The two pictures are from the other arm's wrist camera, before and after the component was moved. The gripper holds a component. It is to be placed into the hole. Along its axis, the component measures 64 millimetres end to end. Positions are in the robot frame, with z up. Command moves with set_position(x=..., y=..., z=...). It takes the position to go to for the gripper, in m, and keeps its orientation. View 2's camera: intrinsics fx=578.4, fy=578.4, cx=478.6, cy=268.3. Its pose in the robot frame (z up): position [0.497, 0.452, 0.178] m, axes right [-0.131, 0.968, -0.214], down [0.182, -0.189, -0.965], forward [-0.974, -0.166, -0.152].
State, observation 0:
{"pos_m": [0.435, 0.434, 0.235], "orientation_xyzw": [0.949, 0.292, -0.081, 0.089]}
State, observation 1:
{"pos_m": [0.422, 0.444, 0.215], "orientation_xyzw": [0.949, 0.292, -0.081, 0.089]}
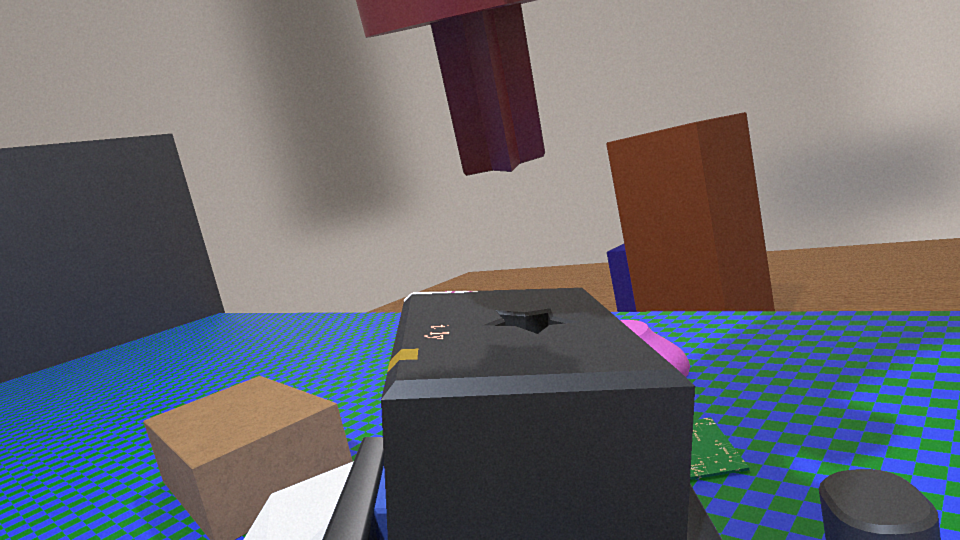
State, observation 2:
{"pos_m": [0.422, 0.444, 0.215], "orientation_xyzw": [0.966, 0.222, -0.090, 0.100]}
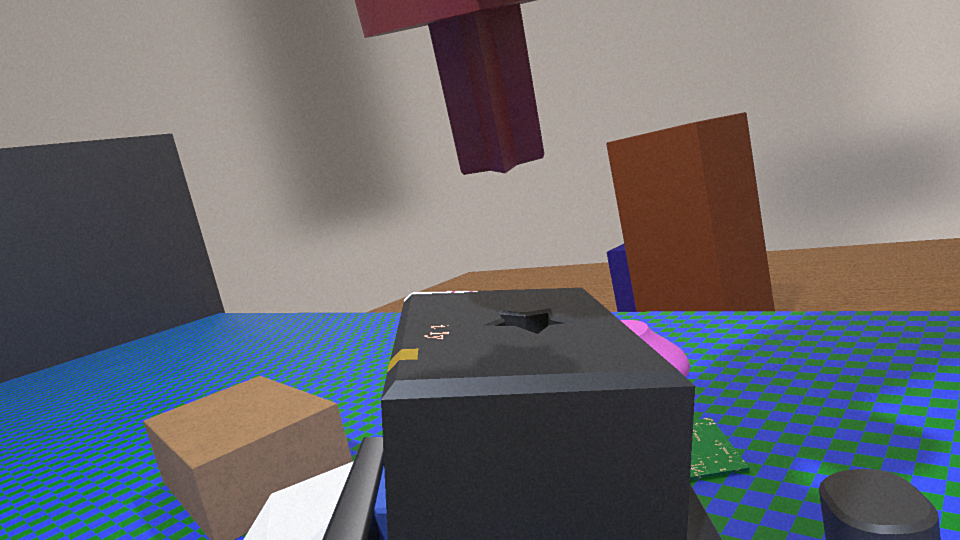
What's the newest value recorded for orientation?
[0.966, 0.222, -0.090, 0.100]
